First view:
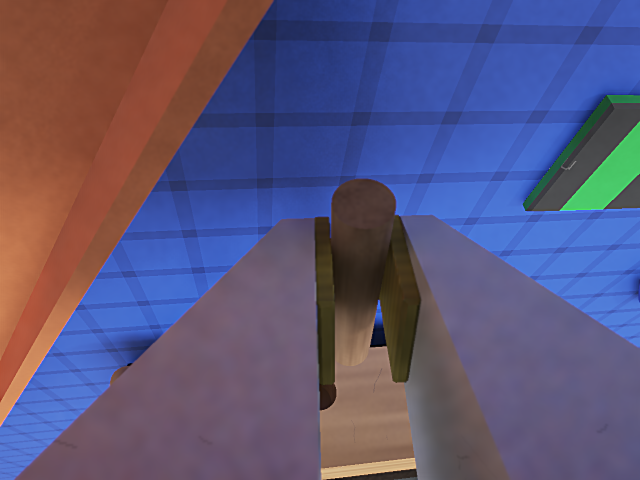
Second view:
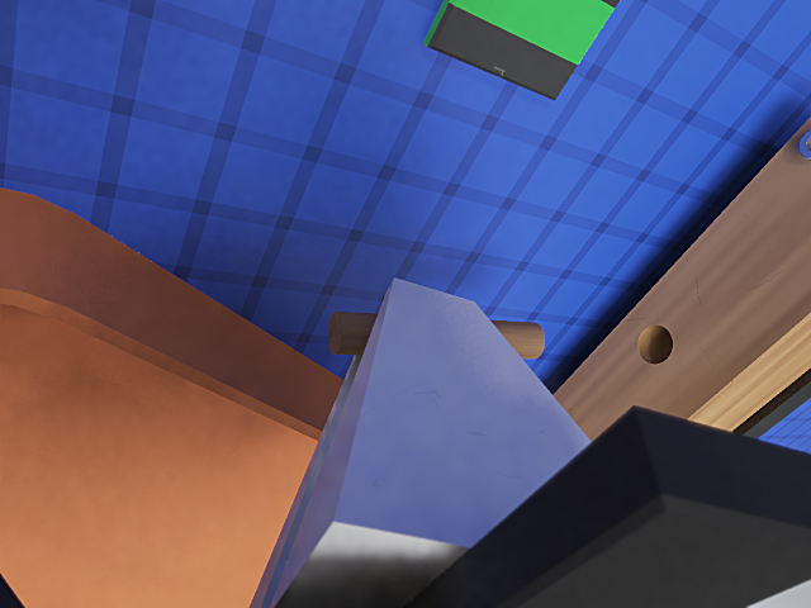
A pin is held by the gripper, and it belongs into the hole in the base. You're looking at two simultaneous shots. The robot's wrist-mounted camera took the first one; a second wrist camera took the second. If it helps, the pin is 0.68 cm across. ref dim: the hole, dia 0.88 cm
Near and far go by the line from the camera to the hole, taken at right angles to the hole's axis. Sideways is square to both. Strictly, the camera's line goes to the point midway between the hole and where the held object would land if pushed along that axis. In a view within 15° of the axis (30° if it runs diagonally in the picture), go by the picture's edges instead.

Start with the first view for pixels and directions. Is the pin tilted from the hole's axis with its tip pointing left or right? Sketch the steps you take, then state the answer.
Tip at [349, 346]
30 mm back along its center line: [359, 248]
If it were straight, that would be at [392, 255]
The difference has a component of 33.5 px left
At about 8.54 px/mm, that's 33.5 / 8.54 = 3.9 mm
Its back end leans asin(3.9 / 30) = 7° that way, so its tip points right
So: Right
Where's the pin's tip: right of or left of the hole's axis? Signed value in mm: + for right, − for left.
1.9
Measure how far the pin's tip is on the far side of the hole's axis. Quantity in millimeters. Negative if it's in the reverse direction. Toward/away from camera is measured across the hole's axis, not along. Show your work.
The first view: tip at [349, 346], hole at [319, 391]
The second view: tip at [533, 340], hole at [654, 344]
Let g be the gap along the axis, d the offset away from the first view's camera, and s the offset to the right in the first view
s ≈ 1.9 mm
In the first view it looks 8.8 mm out along the axis: 0.29 g + 0.96 d - 0.03 s = 8.8
In the second view it looks 20.5 mm out along the axis: 0.56 g + 0.26 d - 0.78 s = 20.5
Solving: g = 40.7 mm, d = -3.1 mm
So: -3.1
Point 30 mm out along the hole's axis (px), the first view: [337, 348]
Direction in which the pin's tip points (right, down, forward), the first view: [0.01, 0.58, 0.82]
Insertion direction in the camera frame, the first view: [-0.12, 0.55, 0.83]
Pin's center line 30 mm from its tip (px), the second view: [384, 334]
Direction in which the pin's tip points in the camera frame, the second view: [0.90, 0.06, 0.44]
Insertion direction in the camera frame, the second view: [0.83, 0.12, 0.54]
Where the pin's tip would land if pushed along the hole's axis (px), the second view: [664, 356]
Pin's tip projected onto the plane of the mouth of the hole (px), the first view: [320, 406]
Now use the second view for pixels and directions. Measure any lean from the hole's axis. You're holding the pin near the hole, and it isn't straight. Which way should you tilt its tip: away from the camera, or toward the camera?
away
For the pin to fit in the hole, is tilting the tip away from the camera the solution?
Yes
